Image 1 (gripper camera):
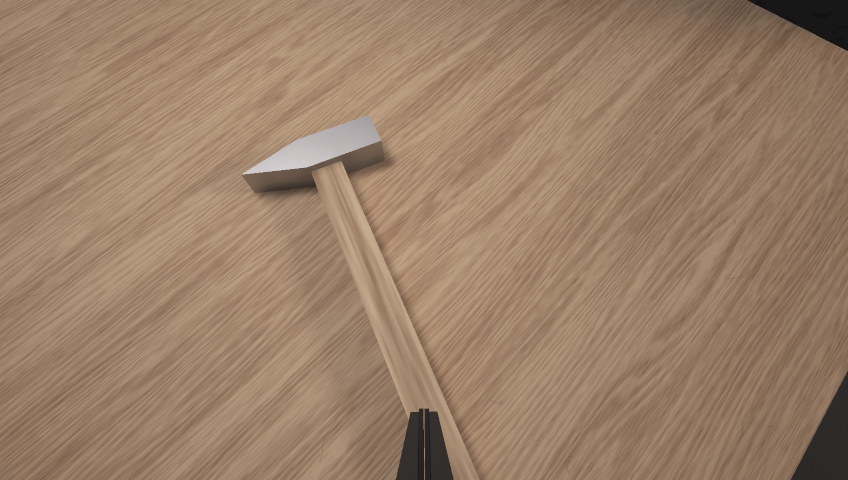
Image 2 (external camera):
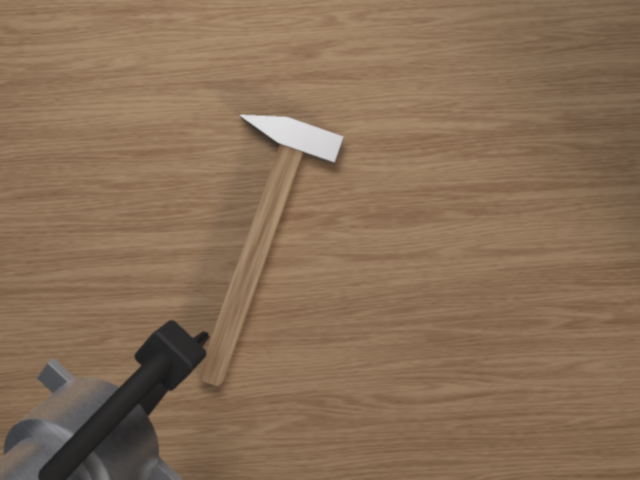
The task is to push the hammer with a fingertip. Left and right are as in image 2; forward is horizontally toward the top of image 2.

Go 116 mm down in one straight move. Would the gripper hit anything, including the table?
Yes.
